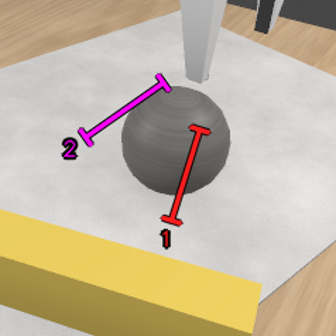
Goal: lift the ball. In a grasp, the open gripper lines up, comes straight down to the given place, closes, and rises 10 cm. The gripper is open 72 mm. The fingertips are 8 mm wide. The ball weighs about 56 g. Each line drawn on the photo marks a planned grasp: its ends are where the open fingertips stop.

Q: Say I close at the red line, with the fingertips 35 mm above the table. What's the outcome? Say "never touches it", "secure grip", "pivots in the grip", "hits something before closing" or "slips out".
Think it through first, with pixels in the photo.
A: Open fingertips: (171, 220) and (199, 129)
Way in: a finger hits the ball at (197, 94).
Answer: hits something before closing
